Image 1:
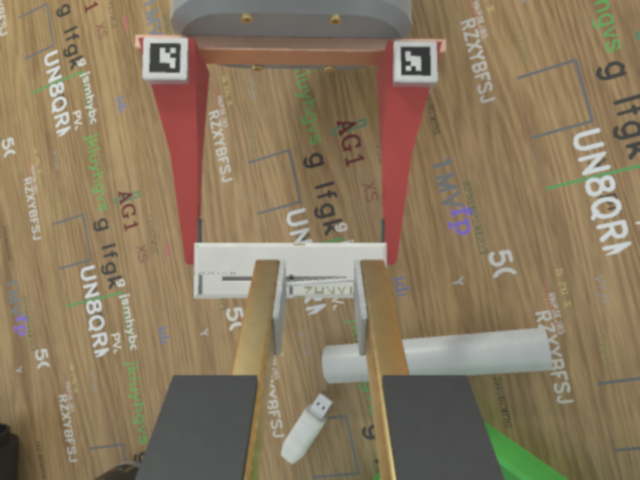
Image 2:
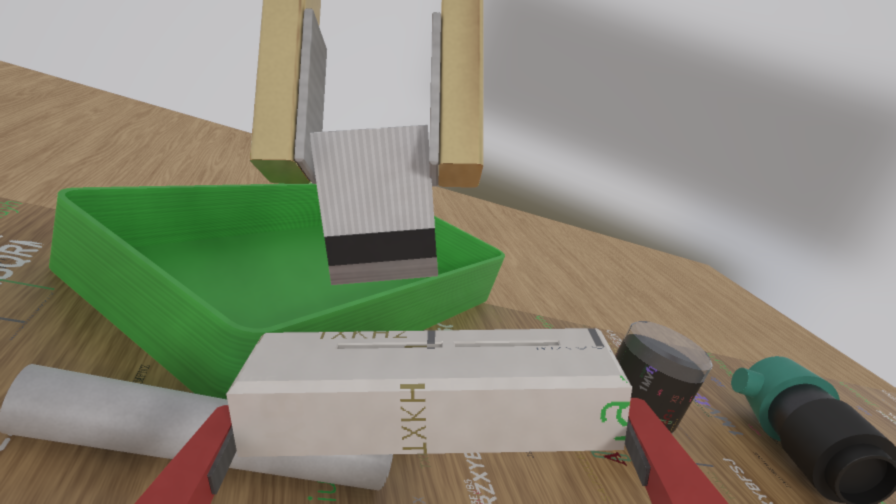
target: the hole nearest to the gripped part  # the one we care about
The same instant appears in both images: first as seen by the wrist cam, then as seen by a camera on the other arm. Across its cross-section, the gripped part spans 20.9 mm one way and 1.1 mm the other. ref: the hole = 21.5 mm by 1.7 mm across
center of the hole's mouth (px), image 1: (313, 278)
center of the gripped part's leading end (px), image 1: (314, 279)
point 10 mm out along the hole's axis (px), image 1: (313, 279)
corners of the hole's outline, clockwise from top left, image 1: (285, 276), (340, 276), (340, 280), (285, 280)
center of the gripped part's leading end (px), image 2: (385, 279)
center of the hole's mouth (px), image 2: (389, 345)
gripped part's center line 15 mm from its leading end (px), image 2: (377, 206)
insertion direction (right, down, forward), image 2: [0.01, 0.93, 0.36]
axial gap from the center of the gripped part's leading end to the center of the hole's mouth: 14.9 mm
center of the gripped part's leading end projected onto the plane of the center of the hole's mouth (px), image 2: (388, 345)
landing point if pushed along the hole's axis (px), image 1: (313, 278)
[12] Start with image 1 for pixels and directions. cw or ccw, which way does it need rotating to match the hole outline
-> cw
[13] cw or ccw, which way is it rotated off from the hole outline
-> ccw
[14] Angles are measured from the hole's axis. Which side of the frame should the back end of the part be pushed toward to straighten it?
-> Left
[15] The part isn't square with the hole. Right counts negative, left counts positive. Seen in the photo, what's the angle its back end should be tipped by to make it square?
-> 3°
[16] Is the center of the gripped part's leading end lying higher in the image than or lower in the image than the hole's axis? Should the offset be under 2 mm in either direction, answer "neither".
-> neither
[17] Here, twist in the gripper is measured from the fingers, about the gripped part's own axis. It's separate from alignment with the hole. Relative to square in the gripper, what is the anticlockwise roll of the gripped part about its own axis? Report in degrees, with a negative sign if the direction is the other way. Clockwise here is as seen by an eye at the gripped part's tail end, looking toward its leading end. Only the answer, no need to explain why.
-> 4
